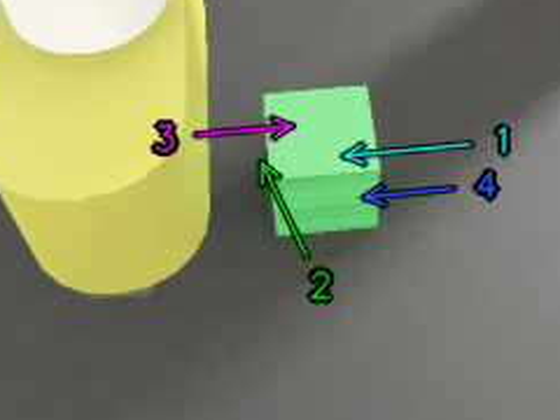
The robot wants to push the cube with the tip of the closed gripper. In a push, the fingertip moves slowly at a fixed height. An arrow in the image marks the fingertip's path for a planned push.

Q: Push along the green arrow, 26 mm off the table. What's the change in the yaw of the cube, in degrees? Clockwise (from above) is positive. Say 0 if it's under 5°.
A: 46
